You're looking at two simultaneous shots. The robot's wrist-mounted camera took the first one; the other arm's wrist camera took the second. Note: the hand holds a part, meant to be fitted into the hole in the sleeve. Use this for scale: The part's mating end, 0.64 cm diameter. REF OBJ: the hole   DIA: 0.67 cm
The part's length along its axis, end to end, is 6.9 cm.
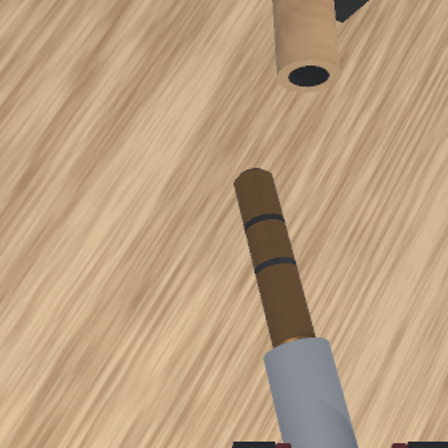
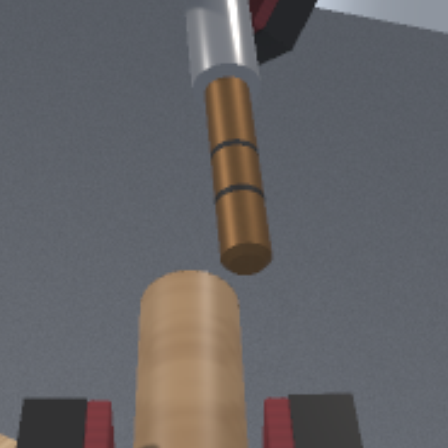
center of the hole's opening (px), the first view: (308, 76)
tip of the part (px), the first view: (252, 176)
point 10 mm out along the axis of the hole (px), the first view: (313, 132)
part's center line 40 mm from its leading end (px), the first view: (313, 419)
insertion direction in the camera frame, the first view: [-0.08, -0.96, 0.26]
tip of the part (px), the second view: (247, 265)
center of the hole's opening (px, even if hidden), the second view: (189, 308)
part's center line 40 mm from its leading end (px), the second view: (220, 39)
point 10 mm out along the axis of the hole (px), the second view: (189, 246)
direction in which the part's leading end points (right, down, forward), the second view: [0.05, 0.73, -0.69]
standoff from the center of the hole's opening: 15.7 mm
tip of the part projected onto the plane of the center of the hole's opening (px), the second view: (254, 361)
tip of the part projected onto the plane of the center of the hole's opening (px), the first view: (247, 87)
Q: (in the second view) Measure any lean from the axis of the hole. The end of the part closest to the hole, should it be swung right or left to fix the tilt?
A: It should be swung left.
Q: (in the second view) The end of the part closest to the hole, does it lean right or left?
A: It leans right.
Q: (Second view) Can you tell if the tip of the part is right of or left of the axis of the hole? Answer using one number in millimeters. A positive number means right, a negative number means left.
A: 6.7
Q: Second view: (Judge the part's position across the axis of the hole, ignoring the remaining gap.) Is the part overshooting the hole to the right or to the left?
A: right
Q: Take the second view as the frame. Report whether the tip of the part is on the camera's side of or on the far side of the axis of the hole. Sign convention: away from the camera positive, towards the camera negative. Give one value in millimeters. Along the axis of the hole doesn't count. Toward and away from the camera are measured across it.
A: 8.0
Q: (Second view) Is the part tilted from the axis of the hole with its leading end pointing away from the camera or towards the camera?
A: away
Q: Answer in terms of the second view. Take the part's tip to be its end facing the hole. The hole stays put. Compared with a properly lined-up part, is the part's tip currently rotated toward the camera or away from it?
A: The tip is rotated 14° away from the camera.
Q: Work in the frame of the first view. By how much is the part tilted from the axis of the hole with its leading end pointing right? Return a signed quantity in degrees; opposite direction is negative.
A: -10
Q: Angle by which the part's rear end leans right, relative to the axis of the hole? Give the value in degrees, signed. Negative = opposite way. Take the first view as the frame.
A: 10
